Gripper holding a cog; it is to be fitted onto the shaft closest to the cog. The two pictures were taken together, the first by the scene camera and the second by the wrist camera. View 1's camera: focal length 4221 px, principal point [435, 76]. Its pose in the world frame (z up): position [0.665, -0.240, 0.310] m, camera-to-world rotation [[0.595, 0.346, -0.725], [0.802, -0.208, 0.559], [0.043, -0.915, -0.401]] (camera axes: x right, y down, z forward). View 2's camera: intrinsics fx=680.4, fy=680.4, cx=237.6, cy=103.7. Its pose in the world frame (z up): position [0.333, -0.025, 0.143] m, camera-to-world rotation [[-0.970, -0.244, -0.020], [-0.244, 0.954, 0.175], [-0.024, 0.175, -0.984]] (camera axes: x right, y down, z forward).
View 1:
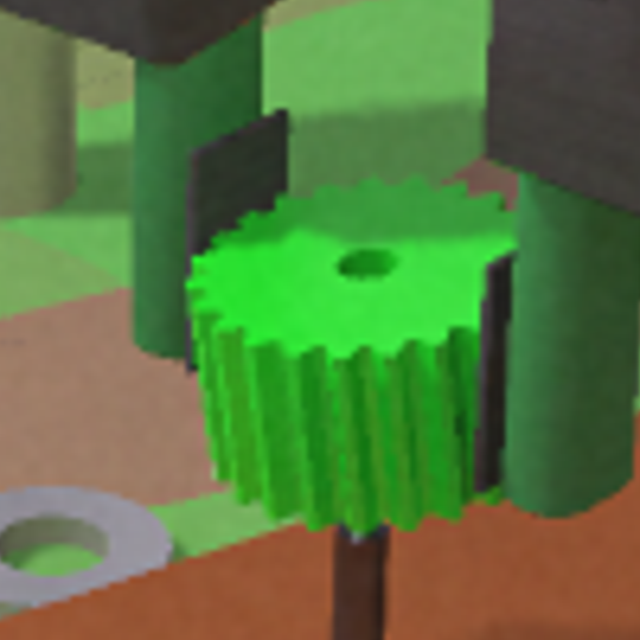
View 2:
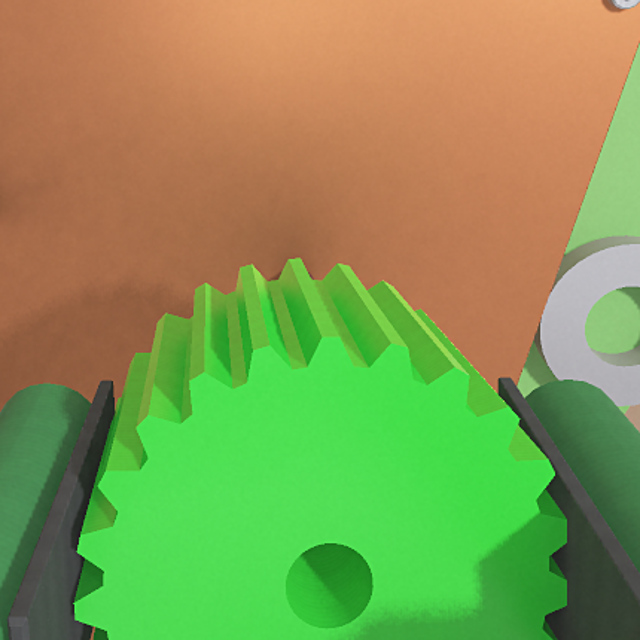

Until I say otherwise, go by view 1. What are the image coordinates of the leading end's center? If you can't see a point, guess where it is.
[387, 436]
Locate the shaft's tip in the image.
[362, 519]
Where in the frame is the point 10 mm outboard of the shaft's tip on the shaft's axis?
[365, 445]
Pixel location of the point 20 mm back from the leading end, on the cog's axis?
[370, 289]
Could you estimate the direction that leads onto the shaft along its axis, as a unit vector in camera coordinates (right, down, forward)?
[-0.04, 0.92, 0.40]
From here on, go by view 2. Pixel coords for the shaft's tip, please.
[308, 372]
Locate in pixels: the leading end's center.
[294, 435]
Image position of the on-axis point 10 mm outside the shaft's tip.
[314, 419]
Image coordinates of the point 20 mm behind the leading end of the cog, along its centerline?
[322, 557]
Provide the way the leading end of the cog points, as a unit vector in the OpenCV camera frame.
[-0.04, -0.05, 1.00]
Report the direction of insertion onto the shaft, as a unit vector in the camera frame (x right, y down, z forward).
[0.02, -0.17, 0.98]
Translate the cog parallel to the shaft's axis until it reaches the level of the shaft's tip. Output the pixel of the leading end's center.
[289, 378]
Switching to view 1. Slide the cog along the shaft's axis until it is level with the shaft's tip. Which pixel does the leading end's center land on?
[383, 524]
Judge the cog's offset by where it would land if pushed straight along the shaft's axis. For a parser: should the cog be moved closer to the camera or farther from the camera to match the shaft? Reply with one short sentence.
It should be moved farther from the camera.
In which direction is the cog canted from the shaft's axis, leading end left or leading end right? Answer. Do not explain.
right
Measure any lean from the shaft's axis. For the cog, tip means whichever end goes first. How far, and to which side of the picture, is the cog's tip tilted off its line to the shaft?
8° to the right
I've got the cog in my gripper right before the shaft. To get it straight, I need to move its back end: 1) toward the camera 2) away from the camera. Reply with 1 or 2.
2
